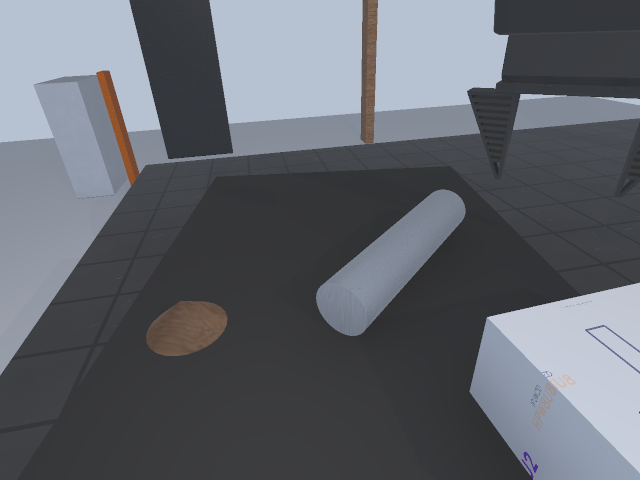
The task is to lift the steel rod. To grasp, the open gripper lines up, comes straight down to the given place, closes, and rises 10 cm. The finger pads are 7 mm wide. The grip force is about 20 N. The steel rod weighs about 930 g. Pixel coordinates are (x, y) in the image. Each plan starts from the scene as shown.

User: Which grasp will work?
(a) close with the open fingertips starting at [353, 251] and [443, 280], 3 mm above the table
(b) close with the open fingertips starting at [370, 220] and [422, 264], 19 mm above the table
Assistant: (a)
